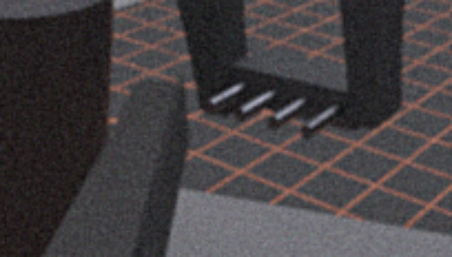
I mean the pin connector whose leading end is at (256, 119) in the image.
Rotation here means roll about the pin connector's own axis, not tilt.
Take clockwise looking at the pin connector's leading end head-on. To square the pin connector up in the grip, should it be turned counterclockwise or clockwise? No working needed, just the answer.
counterclockwise
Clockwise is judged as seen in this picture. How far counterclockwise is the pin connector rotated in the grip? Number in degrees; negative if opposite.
-10
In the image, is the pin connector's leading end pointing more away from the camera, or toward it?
toward
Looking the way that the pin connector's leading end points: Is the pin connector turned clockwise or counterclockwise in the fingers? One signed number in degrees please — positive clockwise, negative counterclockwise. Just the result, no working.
-10
